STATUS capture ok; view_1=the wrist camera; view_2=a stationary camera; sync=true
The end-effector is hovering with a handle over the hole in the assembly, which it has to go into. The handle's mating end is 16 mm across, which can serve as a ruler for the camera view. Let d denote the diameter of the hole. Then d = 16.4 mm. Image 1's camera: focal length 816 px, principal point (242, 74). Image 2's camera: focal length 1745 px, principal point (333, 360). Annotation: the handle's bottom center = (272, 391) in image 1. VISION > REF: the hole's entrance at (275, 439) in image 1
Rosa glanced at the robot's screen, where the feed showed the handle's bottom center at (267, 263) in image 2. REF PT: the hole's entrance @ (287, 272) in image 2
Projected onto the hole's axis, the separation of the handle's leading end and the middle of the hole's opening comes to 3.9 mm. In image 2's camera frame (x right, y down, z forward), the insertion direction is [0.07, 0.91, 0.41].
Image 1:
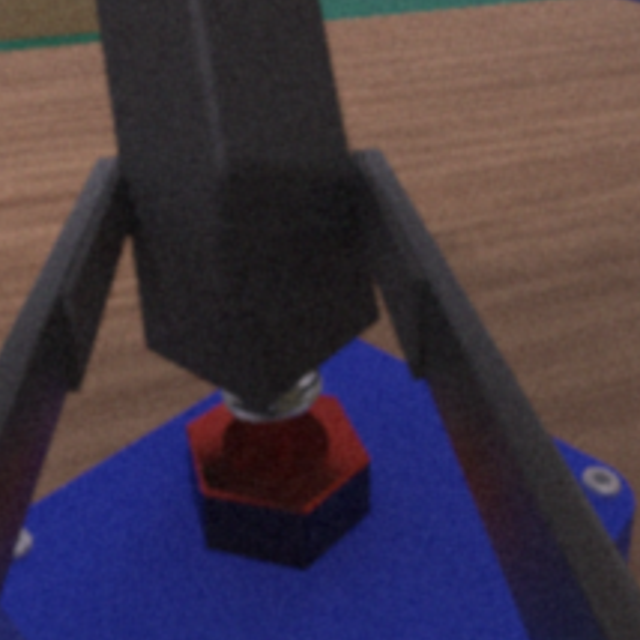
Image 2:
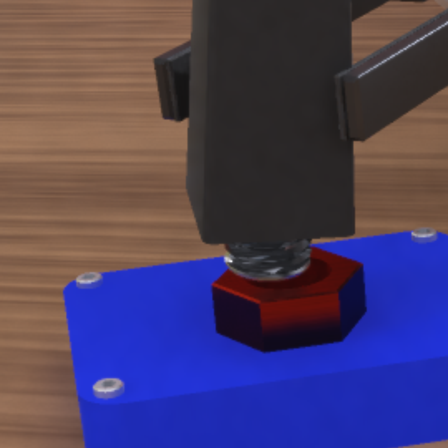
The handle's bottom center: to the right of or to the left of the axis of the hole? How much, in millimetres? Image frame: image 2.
3 mm left
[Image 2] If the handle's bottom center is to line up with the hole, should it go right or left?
right
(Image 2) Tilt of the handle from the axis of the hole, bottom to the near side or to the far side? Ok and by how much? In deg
5° to the far side
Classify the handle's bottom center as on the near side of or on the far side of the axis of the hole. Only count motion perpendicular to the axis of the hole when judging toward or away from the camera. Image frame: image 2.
near side
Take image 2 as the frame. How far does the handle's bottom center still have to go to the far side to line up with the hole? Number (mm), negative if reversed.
5
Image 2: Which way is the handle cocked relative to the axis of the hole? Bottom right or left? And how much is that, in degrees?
5° left
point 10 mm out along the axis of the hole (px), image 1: (274, 381)
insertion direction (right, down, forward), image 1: [0.03, 0.96, 0.26]
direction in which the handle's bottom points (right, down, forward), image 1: [0.15, 0.96, 0.25]
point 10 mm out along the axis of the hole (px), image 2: (282, 221)
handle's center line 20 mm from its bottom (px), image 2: (268, 161)
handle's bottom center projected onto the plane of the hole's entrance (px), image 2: (269, 283)
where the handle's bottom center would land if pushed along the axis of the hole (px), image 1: (273, 413)
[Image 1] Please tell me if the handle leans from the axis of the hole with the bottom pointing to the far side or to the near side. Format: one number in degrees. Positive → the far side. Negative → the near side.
-1
